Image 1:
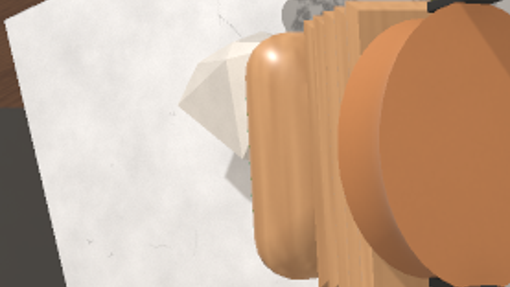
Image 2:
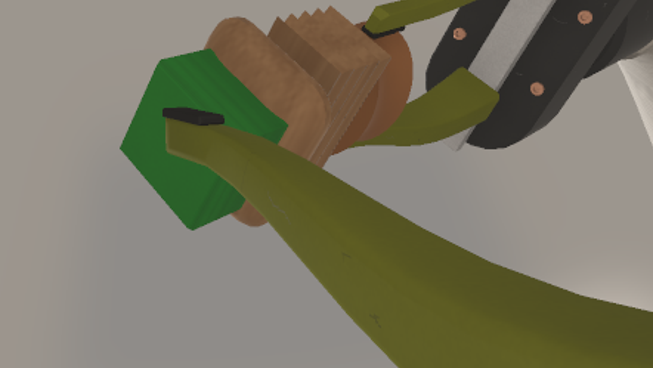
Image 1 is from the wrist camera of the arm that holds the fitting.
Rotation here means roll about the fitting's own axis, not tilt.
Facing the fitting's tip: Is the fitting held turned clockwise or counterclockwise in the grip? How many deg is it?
Clockwise, 3°
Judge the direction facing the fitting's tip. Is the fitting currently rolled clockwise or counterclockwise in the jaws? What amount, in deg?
Clockwise, 3°
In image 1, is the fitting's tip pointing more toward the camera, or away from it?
Away
